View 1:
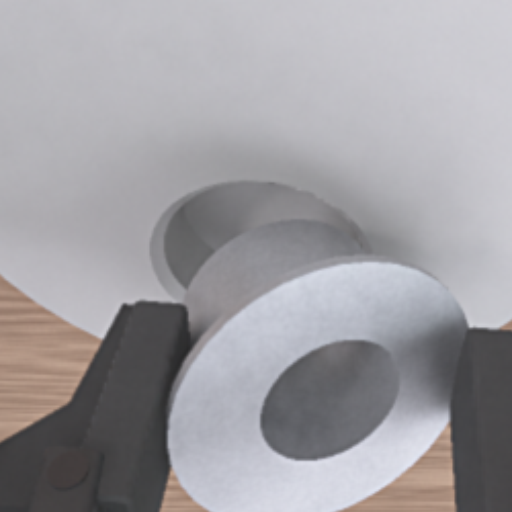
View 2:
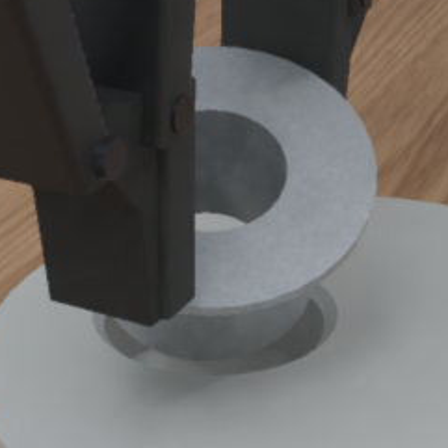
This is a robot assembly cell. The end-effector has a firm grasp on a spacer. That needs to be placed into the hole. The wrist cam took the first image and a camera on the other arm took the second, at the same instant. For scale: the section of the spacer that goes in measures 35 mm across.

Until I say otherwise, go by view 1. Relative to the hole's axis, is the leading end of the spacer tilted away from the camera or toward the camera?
Away

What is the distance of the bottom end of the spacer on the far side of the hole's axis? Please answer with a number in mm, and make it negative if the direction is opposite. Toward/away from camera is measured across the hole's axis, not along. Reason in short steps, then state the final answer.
View 1: leading end at (281, 308), hole at (263, 266)
View 2: leading end at (205, 268), hole at (213, 310)
Let g be the gap along the axis, d the offset away from view 1's camera, and s the offset to the right in view 1
s ≈ 4.5 mm
In view 1 it looks 6.6 mm out along the axis: 0.73 g + 0.68 d - 0.02 s = 6.6
In view 2 it looks -1.4 mm across the axis (right is positive): -0.83 d - 0.55 s = -1.4
Solving: g = 10.4 mm, d = -1.3 mm
Final answer: -1.3

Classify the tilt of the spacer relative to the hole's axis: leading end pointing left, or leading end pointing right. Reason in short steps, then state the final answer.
Leading end at (281, 308)
20 mm back along its center line: (321, 381)
If it were straight, that would be at (265, 409)
The difference has a component of 50.1 px right
At about 6.57 px/mm, that's 50.1 / 6.57 = 7.6 mm
Its back end leans asin(7.6 / 20) = 22° that way, so its leading end points left
Final answer: Left

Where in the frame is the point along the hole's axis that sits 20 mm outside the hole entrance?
(246, 355)

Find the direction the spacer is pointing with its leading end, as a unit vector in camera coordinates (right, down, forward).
[-0.42, -0.42, 0.81]

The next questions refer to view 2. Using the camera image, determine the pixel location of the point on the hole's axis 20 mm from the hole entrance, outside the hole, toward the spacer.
(215, 200)

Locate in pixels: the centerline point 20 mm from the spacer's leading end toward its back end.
(209, 189)

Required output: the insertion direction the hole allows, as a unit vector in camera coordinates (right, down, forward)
[0.05, 0.82, 0.58]

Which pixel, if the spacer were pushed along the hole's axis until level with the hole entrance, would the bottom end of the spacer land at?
(205, 323)

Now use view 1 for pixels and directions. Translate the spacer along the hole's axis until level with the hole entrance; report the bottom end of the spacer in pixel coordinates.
(288, 265)

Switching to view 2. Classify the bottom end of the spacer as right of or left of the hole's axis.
Left

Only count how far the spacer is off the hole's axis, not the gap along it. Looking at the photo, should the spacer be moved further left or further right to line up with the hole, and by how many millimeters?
Further right, 1.4 mm
